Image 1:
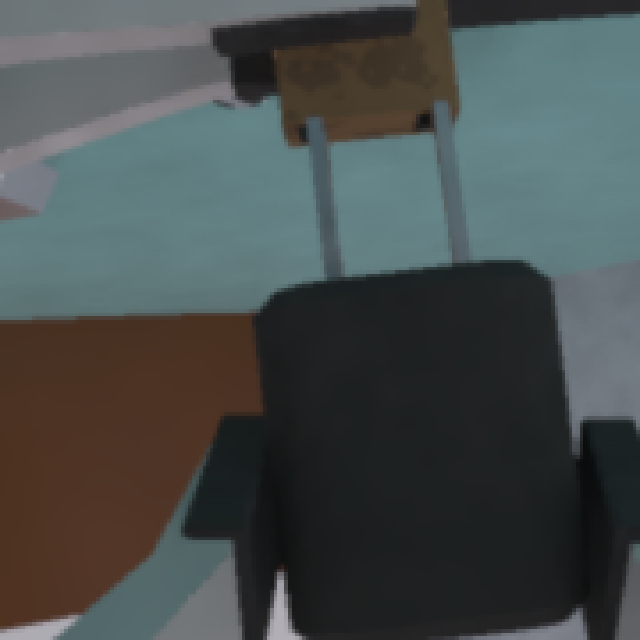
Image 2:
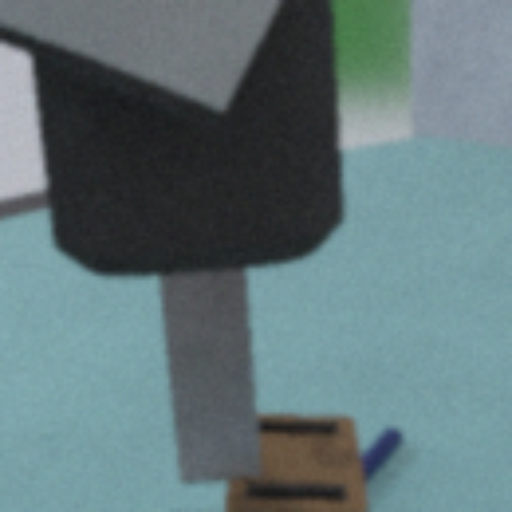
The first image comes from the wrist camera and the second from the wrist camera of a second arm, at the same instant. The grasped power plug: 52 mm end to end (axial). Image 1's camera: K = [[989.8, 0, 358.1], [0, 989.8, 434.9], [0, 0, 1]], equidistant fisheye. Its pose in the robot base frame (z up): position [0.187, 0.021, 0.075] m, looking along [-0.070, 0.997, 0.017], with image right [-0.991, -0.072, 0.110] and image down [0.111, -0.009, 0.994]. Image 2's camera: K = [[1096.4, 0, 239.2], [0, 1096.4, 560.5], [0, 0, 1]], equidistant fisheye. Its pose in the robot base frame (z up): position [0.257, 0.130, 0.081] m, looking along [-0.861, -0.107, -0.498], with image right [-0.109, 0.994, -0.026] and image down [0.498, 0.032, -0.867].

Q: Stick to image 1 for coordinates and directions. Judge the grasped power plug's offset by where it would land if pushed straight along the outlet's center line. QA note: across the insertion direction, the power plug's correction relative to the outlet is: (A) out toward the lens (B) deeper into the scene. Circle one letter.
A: B
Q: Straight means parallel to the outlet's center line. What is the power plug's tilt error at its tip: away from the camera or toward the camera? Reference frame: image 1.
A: The tip is off by 5° away from the camera.
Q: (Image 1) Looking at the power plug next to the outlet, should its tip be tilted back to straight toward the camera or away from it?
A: Its tip should be tilted back toward the camera.
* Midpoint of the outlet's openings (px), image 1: (370, 127)
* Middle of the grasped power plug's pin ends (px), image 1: (377, 116)
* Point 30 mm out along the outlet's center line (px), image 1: (402, 401)
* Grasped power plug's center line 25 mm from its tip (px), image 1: (409, 355)
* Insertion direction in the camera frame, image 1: [-0.11, -0.99, -0.06]
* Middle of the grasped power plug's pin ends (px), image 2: (220, 447)
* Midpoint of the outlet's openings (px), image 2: (295, 457)
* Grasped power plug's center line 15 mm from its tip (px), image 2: (205, 271)
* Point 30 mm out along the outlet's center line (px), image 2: (307, 88)
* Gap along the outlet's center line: 0.5 mm
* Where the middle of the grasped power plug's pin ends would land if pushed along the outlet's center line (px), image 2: (220, 452)
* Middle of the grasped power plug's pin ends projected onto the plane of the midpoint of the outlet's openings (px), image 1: (377, 111)
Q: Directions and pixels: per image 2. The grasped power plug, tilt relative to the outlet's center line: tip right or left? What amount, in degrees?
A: 5 deg right
